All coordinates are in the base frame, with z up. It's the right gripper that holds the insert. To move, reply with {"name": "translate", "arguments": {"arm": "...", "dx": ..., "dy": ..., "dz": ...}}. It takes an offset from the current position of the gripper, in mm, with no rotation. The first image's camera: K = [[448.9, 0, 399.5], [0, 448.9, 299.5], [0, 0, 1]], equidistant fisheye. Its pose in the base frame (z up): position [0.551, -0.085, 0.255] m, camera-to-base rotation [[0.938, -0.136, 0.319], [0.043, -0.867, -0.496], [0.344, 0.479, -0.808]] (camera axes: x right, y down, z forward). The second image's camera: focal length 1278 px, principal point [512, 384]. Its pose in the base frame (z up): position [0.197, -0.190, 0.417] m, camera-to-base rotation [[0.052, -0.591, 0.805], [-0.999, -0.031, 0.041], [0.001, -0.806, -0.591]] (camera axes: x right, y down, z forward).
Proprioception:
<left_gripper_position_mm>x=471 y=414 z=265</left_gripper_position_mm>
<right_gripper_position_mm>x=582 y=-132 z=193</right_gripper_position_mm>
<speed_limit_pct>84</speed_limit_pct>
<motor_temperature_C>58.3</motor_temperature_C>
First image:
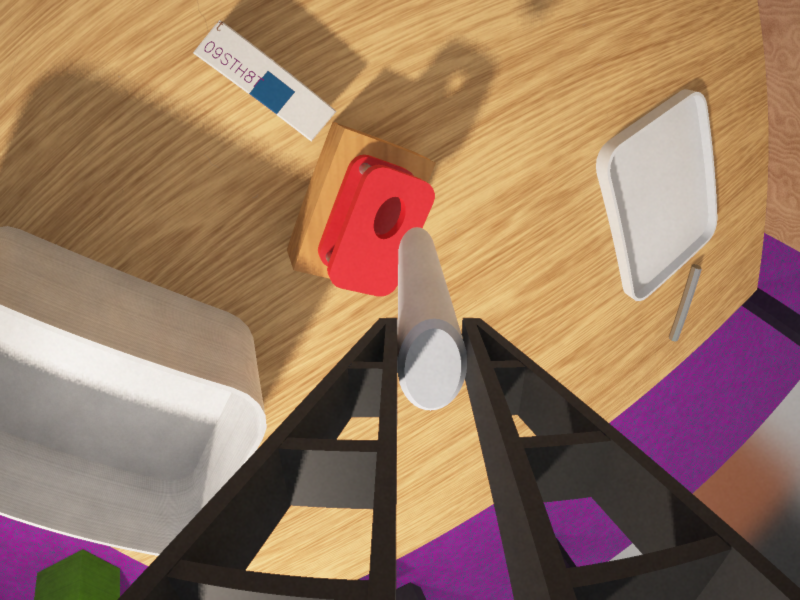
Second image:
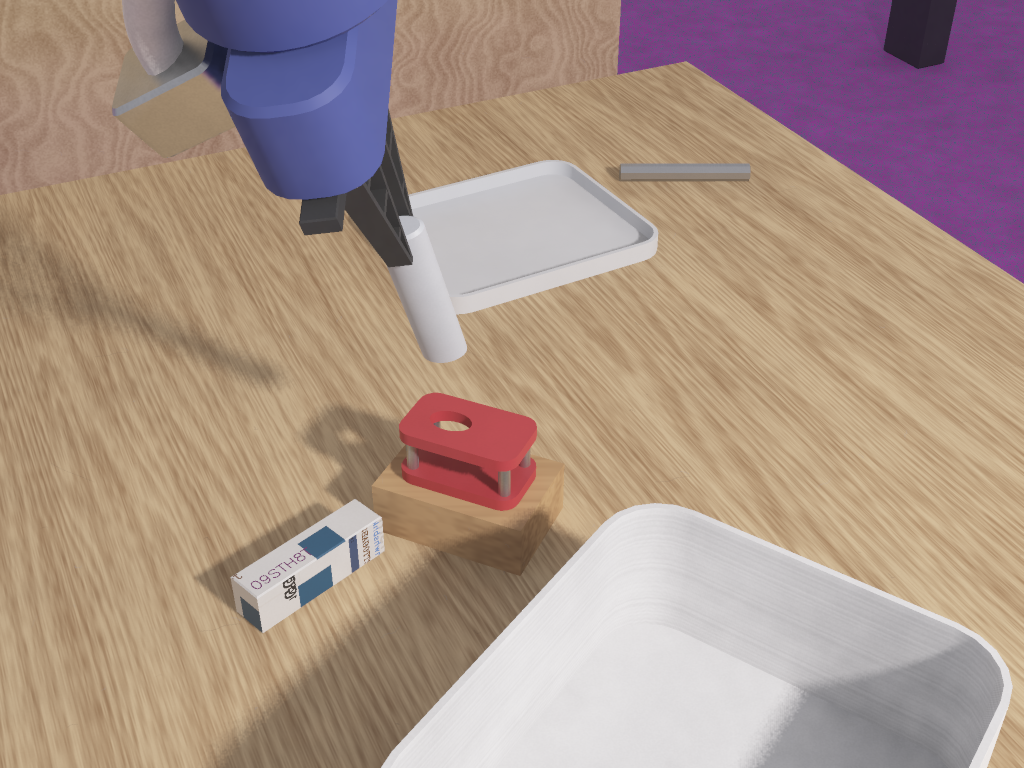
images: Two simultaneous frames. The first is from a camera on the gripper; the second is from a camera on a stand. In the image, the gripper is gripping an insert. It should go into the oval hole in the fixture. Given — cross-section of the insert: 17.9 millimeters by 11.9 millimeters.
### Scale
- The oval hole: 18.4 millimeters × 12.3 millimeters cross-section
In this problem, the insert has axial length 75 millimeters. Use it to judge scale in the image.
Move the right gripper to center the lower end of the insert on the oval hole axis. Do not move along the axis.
{"name": "translate", "arguments": {"arm": "right", "dx": 3, "dy": -1, "dz": 0}}
